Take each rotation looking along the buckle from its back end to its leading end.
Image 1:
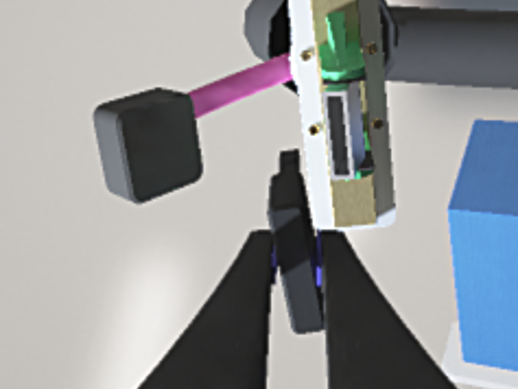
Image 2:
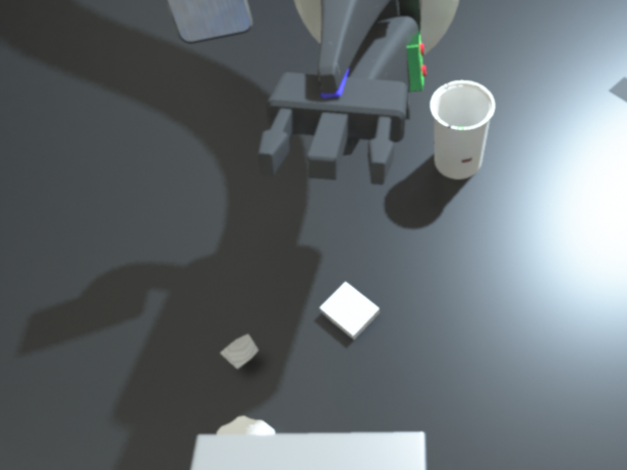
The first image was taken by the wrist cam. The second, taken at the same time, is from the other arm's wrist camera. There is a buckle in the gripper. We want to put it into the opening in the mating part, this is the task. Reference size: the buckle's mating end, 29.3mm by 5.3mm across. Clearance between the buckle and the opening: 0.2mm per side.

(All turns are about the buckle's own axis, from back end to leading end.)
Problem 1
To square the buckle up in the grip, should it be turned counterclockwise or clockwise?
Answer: clockwise

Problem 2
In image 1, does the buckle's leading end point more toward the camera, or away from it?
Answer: away

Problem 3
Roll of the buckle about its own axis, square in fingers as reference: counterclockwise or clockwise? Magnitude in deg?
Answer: counterclockwise, 10°
